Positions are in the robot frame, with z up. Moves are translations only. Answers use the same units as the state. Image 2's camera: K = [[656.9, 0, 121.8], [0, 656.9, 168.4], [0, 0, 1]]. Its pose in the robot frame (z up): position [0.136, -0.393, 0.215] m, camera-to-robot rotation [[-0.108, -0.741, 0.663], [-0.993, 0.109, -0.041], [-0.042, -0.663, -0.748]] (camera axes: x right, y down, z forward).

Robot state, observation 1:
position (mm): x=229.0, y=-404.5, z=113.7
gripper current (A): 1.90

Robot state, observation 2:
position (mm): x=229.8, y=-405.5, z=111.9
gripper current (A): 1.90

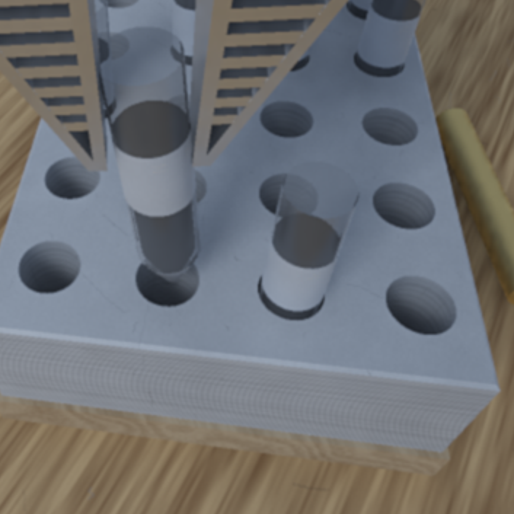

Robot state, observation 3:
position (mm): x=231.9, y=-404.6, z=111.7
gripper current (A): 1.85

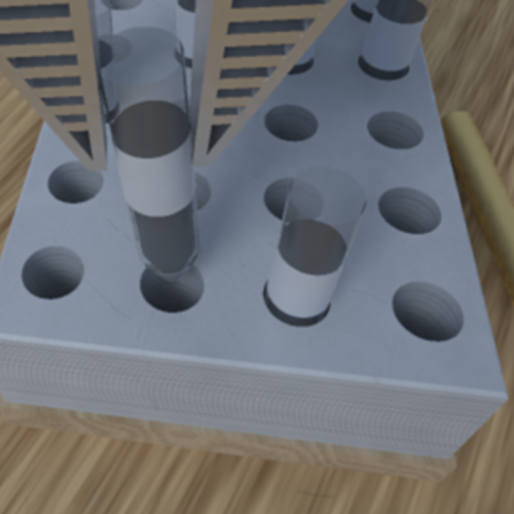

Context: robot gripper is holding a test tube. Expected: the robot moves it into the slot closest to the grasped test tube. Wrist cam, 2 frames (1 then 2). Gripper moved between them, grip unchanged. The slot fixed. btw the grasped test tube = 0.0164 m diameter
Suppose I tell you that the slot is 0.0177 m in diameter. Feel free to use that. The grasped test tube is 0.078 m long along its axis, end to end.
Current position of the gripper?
x=231.9, y=-404.6, z=111.7
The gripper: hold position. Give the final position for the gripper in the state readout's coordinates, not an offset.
x=231.9, y=-404.6, z=111.7
